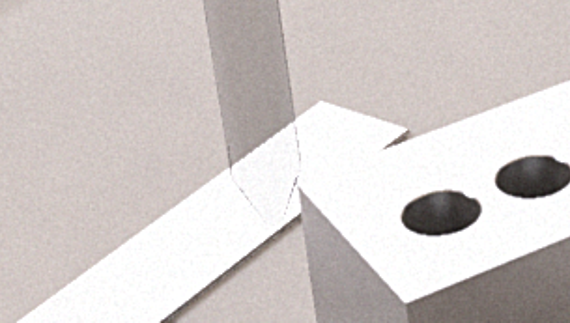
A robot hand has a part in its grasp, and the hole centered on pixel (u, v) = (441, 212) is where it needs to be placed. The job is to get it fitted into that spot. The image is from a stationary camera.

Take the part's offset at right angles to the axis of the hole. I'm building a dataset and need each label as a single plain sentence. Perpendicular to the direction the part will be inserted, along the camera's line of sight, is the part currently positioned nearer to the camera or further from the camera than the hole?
It is positioned nearer to the camera.

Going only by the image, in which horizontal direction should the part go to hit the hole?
Rightward

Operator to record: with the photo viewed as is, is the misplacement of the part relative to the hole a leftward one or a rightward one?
Leftward
